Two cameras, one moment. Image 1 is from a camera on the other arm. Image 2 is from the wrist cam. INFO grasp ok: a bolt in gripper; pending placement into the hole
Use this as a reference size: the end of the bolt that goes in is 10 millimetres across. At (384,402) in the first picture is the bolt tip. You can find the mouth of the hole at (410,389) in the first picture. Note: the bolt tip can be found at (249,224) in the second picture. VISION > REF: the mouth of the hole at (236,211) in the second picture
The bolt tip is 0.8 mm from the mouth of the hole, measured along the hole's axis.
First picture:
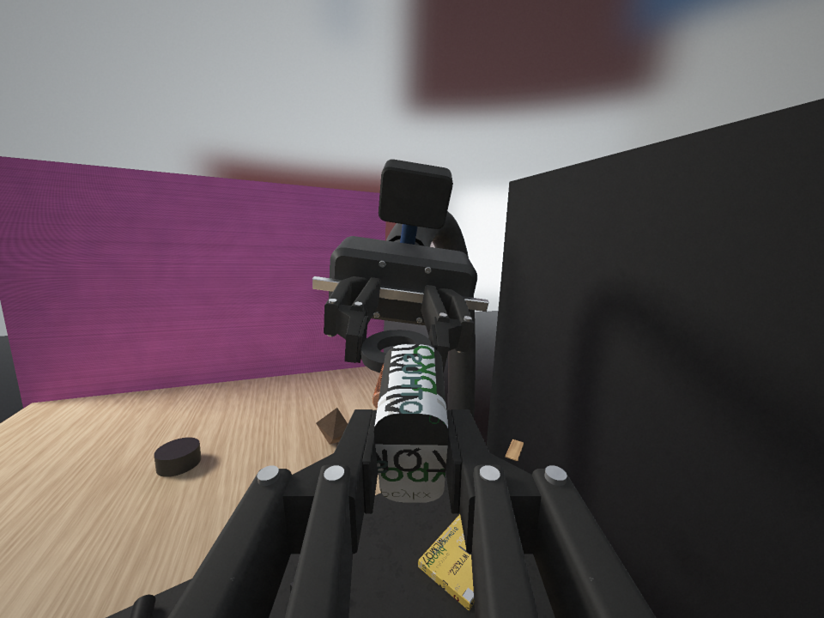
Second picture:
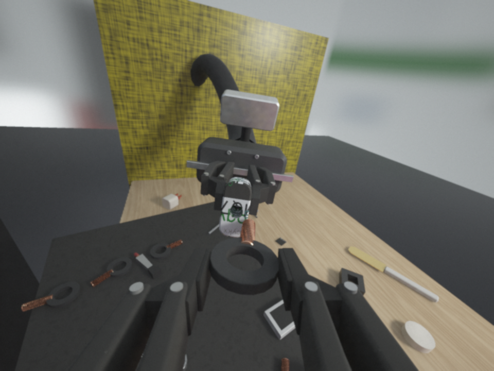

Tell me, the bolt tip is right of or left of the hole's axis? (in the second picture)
Right
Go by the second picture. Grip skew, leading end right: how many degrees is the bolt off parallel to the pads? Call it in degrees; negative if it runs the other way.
5
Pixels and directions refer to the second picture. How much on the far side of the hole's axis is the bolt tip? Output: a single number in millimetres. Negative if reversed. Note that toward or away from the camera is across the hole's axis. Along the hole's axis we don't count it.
8.9
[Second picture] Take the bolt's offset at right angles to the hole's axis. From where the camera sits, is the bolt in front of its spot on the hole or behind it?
behind
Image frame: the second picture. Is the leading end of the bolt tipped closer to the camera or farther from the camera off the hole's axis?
Closer
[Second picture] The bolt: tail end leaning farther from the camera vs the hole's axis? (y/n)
Yes
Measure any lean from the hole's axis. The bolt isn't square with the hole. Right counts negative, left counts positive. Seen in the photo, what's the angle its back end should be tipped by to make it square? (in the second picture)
-4°
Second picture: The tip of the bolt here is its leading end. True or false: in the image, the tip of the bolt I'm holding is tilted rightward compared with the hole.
True
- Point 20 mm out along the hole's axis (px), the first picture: (412,356)
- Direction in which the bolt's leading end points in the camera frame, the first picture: [-0.08, 0.37, -0.92]
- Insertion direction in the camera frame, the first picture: [-0.02, 0.51, -0.86]
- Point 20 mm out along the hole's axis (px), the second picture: (234,220)
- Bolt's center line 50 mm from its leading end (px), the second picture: (243,271)
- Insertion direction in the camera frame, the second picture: [-0.01, -0.14, 0.99]
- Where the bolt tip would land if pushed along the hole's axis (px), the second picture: (248,223)
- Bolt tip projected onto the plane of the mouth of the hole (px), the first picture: (383,403)
